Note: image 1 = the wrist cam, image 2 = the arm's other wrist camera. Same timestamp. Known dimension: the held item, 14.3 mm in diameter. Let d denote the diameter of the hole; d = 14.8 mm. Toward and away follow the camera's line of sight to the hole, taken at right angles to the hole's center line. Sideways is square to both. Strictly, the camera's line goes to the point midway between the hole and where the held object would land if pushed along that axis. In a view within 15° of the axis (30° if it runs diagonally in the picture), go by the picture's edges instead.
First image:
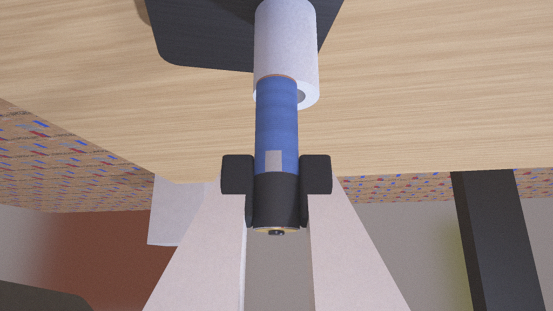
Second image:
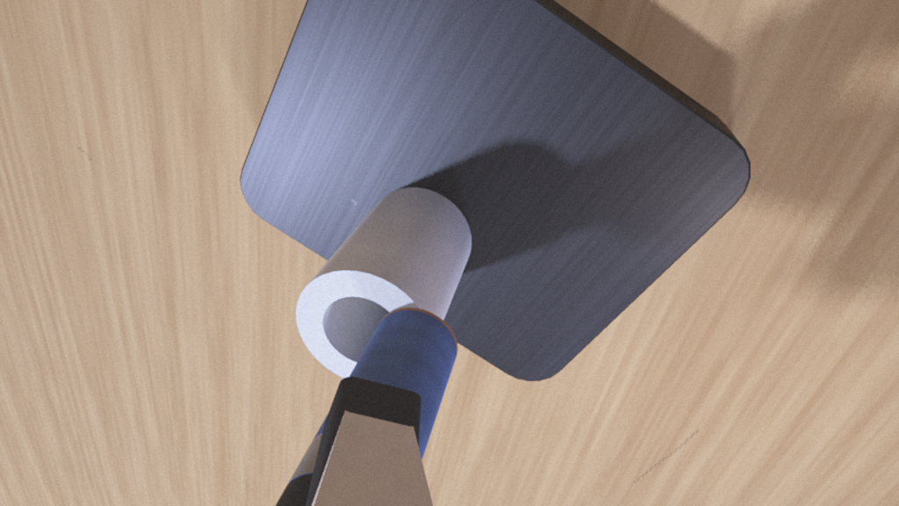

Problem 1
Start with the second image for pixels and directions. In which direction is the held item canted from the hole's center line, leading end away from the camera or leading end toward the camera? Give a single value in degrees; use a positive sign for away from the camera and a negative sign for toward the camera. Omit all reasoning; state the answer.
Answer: 0
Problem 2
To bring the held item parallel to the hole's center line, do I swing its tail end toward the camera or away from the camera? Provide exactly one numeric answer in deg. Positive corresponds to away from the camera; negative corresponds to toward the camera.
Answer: 0
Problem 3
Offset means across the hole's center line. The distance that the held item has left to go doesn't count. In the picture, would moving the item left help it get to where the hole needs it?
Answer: Yes
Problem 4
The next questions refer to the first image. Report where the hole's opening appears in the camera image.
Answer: (286, 96)
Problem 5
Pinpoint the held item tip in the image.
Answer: (276, 84)
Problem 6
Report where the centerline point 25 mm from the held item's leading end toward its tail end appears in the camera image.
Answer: (276, 152)
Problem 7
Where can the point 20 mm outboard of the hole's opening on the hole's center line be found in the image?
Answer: (286, 147)
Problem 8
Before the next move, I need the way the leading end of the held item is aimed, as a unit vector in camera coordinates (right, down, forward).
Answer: [0.00, -0.95, 0.31]
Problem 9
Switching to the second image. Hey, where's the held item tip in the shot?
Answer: (417, 341)
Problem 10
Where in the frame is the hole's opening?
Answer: (362, 332)
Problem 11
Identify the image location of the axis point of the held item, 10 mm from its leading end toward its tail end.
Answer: (399, 380)
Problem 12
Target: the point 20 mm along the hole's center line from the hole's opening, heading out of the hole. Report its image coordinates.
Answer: (311, 416)
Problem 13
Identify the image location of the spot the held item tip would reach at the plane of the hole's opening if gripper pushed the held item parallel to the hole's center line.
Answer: (417, 340)
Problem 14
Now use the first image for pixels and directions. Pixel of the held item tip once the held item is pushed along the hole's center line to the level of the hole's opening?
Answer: (276, 83)
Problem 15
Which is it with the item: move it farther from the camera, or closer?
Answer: Move it farther from the camera, 9.5 mm.
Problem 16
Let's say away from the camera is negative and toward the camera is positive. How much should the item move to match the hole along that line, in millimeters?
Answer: -9.5 mm
